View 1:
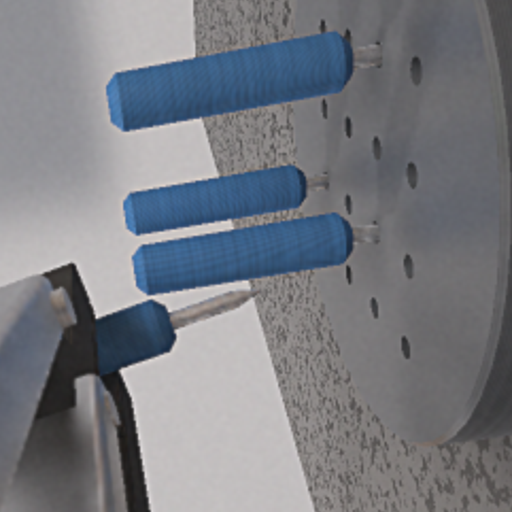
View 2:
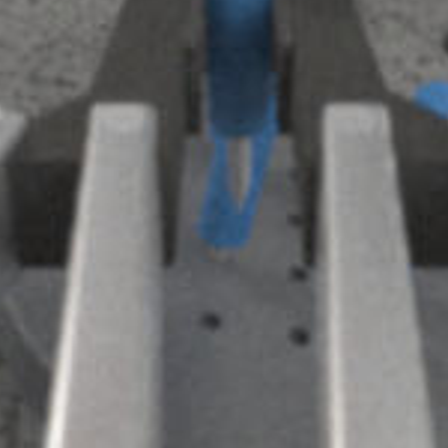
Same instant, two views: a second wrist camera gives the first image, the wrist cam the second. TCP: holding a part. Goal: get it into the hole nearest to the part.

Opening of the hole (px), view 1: [408, 266]
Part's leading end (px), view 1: [261, 290]
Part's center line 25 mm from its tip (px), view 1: [127, 337]
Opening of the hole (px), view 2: [211, 320]
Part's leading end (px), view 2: [238, 210]
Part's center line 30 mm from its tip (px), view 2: [238, 56]
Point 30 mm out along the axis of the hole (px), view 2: [243, 187]
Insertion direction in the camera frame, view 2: [-0.20, 0.88, 0.43]
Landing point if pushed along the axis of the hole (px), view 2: [211, 320]
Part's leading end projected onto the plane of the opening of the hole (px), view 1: [408, 266]
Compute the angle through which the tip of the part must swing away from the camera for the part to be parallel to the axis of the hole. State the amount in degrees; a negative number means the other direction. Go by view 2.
-3
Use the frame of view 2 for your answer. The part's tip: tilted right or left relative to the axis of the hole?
Right
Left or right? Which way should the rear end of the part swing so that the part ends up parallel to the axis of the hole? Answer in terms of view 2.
Right
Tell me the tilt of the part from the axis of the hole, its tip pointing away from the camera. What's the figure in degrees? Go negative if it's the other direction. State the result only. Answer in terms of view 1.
-4
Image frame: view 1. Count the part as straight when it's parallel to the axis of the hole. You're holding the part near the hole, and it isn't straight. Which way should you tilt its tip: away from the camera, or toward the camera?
away
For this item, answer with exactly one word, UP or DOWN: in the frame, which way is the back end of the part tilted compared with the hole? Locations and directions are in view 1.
DOWN
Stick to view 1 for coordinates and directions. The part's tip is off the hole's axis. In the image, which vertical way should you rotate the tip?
Down
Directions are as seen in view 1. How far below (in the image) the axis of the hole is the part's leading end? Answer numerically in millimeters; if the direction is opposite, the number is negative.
0
